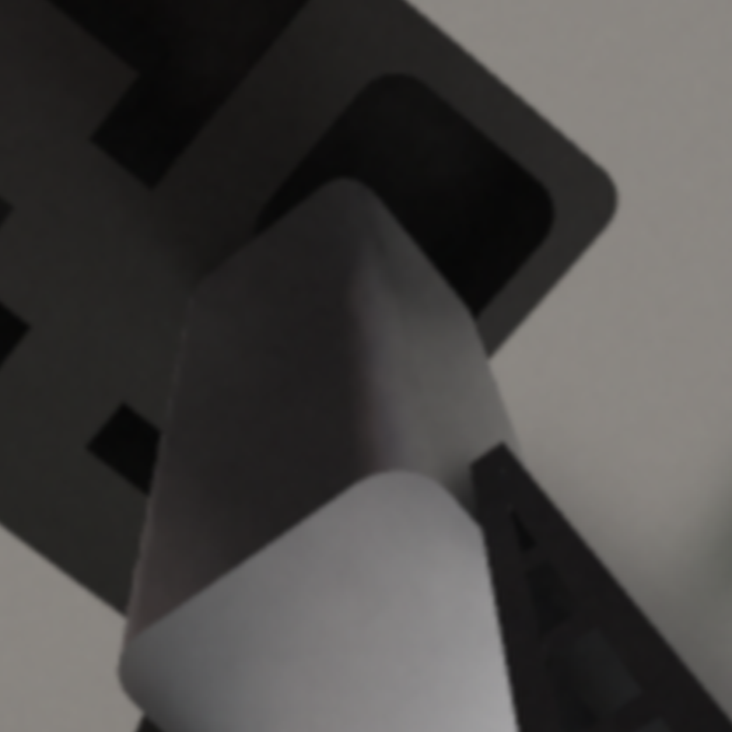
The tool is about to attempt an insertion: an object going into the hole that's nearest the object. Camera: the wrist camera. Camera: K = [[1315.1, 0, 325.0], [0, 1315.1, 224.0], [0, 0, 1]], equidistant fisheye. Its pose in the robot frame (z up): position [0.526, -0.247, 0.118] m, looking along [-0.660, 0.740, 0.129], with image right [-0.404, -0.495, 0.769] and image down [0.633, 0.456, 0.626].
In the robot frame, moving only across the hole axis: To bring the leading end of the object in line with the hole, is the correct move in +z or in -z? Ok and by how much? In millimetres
0.2 mm +z
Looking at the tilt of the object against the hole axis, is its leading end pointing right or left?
left
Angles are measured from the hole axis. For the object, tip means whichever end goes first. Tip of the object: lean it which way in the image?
Right
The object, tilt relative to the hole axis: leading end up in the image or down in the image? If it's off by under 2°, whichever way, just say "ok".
up
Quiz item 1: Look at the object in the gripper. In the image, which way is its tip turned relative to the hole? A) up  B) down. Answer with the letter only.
A
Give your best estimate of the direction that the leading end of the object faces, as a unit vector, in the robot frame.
[-0.80, 0.60, -0.07]
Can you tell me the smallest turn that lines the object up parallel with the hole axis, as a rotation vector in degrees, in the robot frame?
[3, 3, -2]
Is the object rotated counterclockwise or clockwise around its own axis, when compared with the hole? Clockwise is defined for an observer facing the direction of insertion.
clockwise
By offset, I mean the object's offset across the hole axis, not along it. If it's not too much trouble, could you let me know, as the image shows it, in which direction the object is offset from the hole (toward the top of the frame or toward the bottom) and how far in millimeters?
Toward the bottom of the frame, 14.8 mm
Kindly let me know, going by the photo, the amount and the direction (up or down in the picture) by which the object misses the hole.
Down, 14.8 mm
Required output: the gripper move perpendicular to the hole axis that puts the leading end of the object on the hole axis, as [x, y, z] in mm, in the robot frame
[-12.2, -15.2, 0.2]
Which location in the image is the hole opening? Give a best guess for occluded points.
[404, 224]
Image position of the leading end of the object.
[331, 317]
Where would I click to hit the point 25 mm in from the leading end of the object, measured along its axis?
[337, 373]
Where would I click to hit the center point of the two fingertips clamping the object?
[363, 608]
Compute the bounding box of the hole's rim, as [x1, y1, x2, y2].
[235, 54, 572, 385]
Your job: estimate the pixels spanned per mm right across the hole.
5.8
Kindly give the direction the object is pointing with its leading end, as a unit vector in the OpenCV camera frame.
[-0.03, -0.28, 0.96]
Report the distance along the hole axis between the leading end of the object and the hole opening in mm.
Can't tell exactly from nearly end-on: probably 0 to 17 mm. A side view would help.
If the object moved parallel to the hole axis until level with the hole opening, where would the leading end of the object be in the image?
[331, 307]
